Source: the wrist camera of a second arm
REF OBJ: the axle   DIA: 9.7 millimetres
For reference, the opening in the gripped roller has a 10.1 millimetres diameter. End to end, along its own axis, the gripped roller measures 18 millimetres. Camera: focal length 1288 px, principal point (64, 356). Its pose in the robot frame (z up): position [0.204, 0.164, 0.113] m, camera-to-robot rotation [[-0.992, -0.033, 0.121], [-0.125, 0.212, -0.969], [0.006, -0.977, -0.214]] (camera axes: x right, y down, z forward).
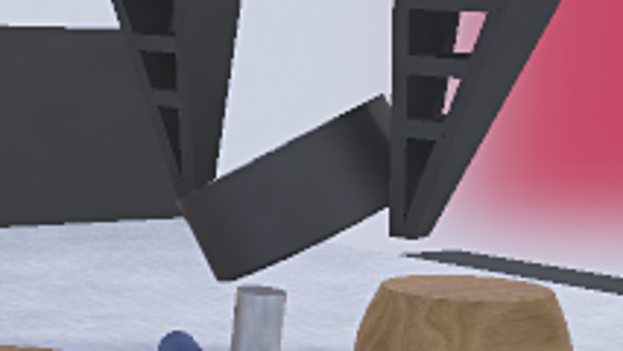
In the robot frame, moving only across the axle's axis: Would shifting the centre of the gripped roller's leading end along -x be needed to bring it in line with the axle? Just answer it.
no
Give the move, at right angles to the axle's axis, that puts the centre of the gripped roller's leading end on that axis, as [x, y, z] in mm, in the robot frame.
[9.4, -4.5, 0.8]
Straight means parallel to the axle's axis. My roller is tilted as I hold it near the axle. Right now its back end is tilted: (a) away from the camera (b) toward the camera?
a
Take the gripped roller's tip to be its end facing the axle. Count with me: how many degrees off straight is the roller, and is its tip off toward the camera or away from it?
3.4 degrees, toward the camera.
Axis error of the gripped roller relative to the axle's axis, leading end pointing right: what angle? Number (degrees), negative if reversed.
+32.8
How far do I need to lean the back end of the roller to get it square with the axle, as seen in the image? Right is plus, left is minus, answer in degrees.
32.8°
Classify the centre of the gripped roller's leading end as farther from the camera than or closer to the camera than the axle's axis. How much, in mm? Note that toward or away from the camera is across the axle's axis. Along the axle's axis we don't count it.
Can't tell exactly from this view: somewhere between 9.0 mm closer and 4.0 mm farther. I'd look again from closer, or from another side.
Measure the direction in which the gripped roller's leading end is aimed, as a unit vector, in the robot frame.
[-0.48, 0.06, -0.88]
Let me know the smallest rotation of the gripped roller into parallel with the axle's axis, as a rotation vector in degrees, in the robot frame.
[-5, -33, 1]
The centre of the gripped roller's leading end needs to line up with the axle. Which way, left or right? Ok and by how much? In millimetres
9.7 mm left
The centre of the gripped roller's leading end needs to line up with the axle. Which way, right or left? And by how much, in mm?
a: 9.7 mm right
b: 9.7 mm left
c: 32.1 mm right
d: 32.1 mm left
b
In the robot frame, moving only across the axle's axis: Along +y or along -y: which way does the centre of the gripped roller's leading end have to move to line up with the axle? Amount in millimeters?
Can't tell exactly from this view: probably between 10.0 mm -y and 3.0 mm +y. I'd look again from closer, or from another side.
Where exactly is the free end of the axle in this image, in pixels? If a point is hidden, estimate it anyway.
(261, 290)
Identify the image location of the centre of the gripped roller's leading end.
(320, 232)
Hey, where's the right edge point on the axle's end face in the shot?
(286, 293)
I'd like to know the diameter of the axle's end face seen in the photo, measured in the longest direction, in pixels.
51
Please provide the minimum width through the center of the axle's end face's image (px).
9
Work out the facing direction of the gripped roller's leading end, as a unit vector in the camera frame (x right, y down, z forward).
[0.46, 0.88, 0.08]
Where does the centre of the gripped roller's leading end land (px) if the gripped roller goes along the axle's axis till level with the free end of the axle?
(311, 299)
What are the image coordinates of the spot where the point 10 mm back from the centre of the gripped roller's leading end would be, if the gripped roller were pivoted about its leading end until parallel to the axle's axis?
(326, 179)
